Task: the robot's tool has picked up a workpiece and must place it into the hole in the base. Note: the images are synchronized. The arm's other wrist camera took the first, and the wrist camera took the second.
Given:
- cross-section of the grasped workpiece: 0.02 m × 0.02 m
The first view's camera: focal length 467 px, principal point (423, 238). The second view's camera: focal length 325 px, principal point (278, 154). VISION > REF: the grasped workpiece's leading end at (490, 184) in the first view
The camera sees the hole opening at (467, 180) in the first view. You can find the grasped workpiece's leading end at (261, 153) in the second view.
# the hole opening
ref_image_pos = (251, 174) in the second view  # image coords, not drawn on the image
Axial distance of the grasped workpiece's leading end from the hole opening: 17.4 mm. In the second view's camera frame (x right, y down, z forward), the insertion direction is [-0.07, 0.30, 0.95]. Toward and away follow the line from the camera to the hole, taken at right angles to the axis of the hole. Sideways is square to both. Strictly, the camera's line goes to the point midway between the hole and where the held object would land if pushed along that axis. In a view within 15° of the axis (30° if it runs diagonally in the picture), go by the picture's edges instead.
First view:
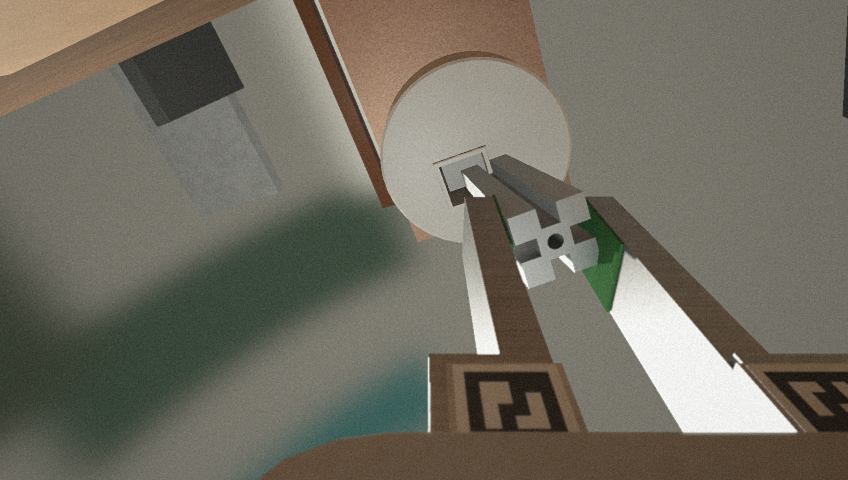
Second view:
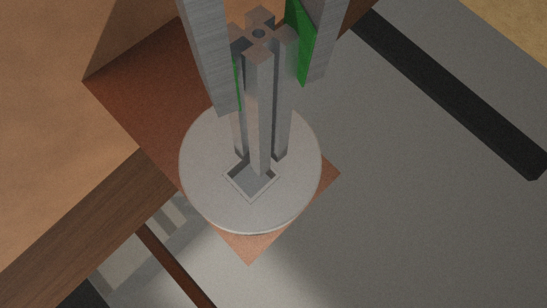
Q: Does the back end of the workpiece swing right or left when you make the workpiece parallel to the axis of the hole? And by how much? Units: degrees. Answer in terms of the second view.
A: 1° right

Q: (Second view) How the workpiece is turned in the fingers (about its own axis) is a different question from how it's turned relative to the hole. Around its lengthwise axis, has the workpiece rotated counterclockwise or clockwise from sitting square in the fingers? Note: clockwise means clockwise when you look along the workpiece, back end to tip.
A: Counterclockwise

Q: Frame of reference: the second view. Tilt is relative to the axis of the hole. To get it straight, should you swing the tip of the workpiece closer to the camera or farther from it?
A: farther

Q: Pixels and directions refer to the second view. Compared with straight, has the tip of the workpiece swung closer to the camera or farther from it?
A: closer

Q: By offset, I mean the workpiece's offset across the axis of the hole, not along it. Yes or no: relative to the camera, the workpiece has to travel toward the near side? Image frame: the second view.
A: Yes

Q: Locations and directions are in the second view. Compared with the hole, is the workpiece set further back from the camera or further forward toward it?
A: Further back

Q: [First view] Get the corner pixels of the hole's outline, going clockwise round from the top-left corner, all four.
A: (438, 167), (482, 152), (495, 192), (452, 206)

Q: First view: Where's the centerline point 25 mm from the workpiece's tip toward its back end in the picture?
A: (503, 196)

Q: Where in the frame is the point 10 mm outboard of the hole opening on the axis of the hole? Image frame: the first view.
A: (469, 187)

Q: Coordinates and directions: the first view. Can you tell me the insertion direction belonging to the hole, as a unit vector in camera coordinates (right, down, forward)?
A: [-0.01, -0.45, 0.89]

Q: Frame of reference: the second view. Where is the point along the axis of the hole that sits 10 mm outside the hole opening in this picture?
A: (251, 169)

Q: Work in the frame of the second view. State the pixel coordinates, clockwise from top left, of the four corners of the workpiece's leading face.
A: (235, 153), (261, 131), (286, 154), (260, 177)

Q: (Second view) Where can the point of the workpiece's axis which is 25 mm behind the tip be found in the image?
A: (260, 129)

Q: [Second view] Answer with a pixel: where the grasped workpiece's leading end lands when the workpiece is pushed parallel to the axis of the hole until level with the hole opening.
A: (260, 162)

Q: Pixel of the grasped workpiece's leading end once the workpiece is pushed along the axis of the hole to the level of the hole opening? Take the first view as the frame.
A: (484, 171)

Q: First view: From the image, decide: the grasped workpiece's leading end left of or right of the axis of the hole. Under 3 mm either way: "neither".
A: Right

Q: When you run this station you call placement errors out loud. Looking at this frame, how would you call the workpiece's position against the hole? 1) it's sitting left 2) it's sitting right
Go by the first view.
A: 2
